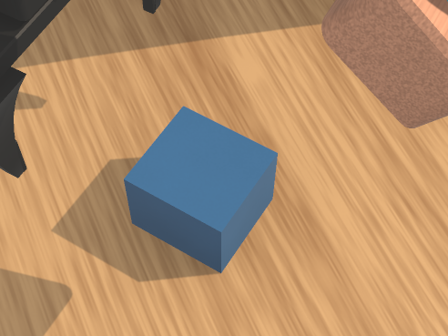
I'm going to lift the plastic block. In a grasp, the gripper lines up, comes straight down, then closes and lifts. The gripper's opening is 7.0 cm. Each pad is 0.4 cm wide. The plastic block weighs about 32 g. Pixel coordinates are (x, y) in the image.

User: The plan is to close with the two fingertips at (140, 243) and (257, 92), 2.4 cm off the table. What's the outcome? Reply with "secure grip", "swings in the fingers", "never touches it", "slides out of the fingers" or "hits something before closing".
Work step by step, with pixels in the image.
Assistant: Way in: clear.
The fingers overlap it by 0.5 cm from their tips.
Width at the pads: 3.4 cm
Once gripped, the pads press on it head-on.
Weight: about 32 g
Center of mass: (202, 189), 0.2 cm horizontally from the middle of where it's gripped
The pads can hold that.
Answer: secure grip
